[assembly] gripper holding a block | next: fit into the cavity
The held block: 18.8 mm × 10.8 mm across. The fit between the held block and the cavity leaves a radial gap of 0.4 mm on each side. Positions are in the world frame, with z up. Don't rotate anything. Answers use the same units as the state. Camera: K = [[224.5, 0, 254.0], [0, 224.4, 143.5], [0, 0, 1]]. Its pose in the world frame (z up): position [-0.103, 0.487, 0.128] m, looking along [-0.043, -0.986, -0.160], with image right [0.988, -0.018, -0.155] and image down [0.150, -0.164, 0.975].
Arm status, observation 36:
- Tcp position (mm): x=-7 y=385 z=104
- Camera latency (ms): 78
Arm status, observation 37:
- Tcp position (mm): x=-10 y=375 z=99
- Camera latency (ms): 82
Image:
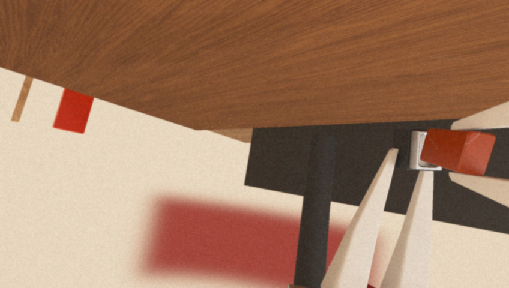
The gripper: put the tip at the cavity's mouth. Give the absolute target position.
x=-3 y=363 z=99
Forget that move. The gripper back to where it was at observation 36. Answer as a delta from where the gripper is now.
x=3 y=10 z=5
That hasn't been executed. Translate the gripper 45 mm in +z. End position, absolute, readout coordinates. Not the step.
x=-10 y=375 z=144
